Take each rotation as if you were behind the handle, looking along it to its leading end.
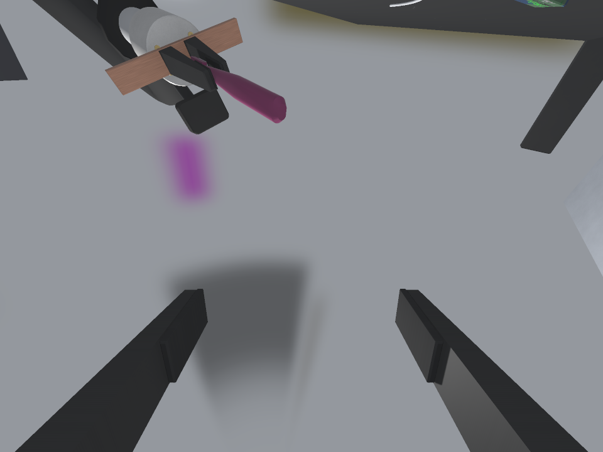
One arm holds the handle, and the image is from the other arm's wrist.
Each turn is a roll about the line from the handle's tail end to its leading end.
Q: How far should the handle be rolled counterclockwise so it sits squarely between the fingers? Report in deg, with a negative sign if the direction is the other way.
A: -21
